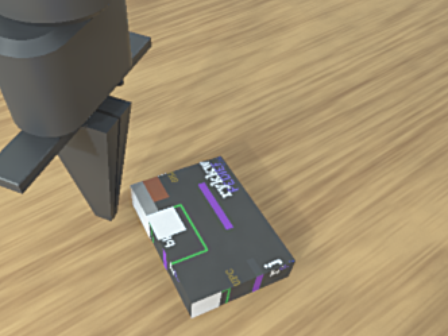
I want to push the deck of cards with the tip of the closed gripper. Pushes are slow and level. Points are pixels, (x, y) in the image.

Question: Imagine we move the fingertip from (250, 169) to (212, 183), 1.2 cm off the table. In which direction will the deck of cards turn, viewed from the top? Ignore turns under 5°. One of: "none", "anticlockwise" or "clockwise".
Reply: anticlockwise
